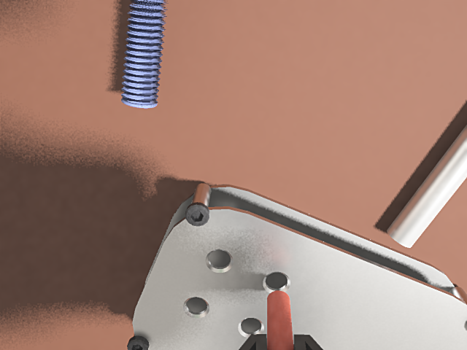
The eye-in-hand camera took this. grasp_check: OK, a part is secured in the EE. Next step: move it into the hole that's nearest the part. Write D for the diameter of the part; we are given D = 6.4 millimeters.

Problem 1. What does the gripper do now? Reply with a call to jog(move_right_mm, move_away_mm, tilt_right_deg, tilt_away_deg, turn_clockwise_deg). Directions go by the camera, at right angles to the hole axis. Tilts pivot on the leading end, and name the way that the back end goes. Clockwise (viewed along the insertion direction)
jog(0.0, 0.0, 2, 1, 0)
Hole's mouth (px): (276, 283)
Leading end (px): (278, 300)
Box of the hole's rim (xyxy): [265, 273, 287, 292]
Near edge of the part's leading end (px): (277, 290)
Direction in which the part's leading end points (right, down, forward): [0.07, -0.36, 0.93]

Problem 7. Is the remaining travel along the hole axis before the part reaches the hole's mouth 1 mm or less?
No
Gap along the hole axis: 7.9 mm
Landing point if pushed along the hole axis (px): (276, 283)
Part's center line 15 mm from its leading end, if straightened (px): (282, 338)
